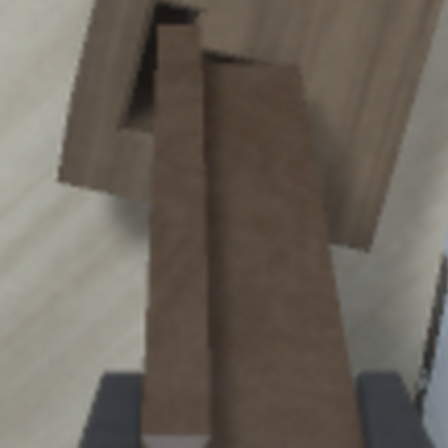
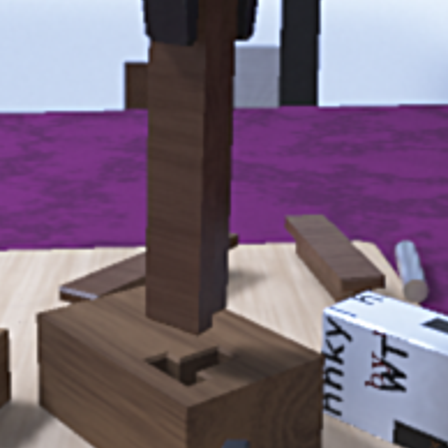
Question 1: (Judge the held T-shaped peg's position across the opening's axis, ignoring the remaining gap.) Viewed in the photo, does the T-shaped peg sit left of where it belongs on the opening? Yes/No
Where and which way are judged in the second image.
Yes
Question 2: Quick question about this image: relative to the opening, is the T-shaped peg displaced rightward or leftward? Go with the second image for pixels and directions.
It's displaced leftward.
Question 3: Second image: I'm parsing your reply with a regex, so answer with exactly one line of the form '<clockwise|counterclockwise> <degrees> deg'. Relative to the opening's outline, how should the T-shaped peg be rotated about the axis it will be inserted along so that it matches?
clockwise 14 deg
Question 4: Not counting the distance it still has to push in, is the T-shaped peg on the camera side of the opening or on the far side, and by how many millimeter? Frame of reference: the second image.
On the far side, 4 mm.
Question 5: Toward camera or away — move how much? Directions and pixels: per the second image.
4 mm toward the camera.
